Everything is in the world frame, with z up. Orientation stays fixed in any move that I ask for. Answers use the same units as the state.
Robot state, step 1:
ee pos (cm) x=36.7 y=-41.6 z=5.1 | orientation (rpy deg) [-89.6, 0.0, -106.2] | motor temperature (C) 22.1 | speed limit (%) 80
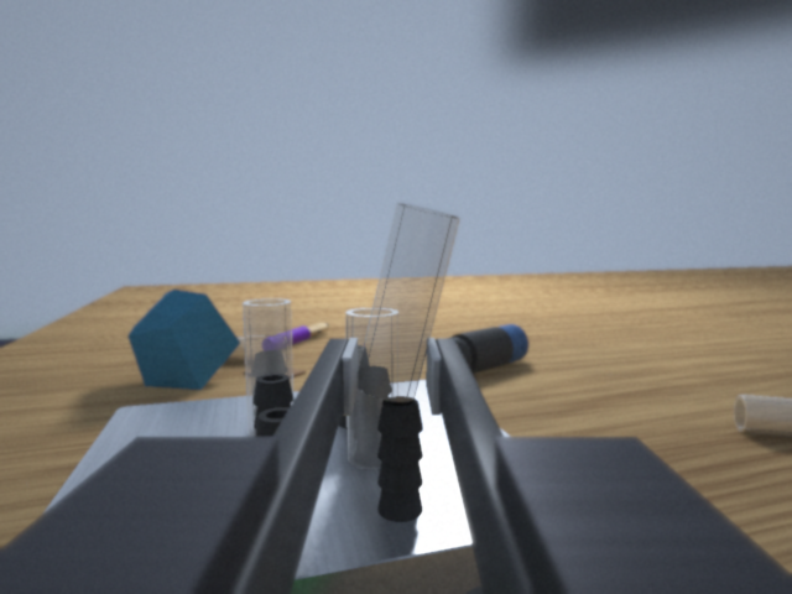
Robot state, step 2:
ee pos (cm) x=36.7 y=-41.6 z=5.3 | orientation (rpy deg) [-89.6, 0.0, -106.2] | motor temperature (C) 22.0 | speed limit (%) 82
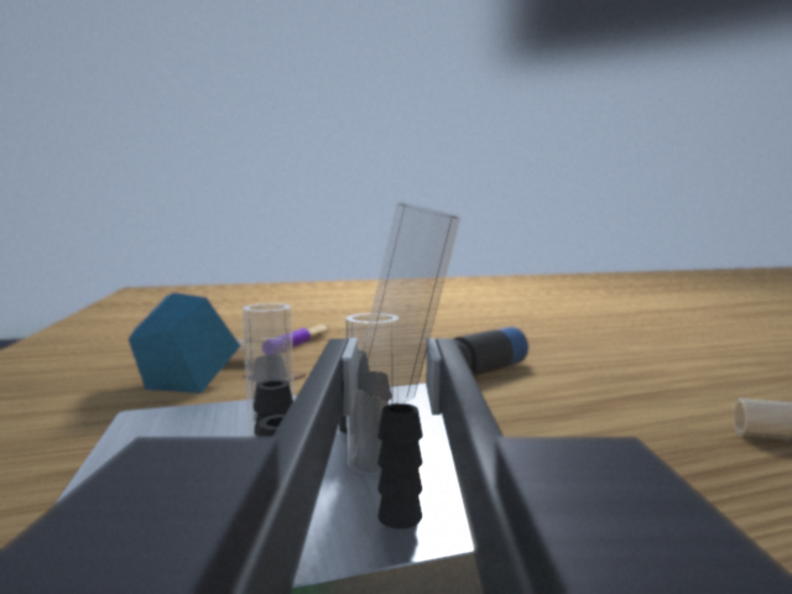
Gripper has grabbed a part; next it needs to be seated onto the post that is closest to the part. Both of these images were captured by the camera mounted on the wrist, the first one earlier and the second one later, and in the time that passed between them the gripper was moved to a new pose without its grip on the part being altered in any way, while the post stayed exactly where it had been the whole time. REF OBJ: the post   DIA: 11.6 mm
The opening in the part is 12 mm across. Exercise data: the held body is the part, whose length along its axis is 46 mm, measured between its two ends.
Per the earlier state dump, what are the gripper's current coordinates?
x=36.7 y=-41.6 z=5.3
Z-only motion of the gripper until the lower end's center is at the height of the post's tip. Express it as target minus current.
x=0.0 y=0.0 z=-0.4
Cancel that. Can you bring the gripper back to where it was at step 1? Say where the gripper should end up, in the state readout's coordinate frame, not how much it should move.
x=36.7 y=-41.6 z=5.1
